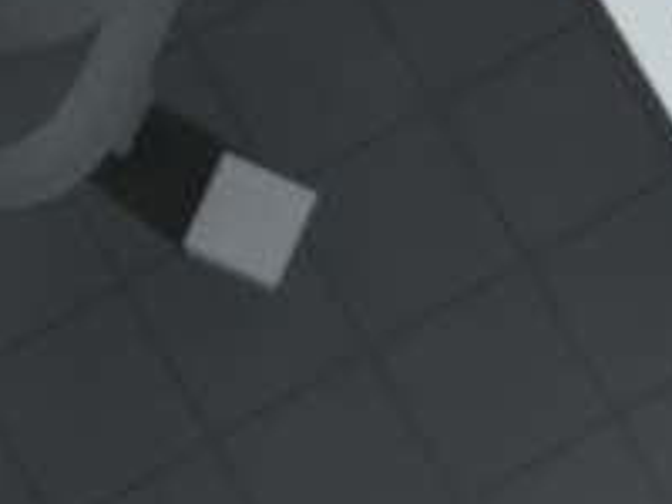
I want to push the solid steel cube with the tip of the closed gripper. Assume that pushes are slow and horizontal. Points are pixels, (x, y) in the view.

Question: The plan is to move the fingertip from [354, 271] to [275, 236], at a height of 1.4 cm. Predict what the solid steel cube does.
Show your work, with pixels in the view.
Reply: In the view, it goes mostly left.
The center of mass is at [250, 224].
The push's line passes through the center of mass.
Pushing left, through the center of mass, slides it with almost no turn.
Answer: It slides along with almost no turn.
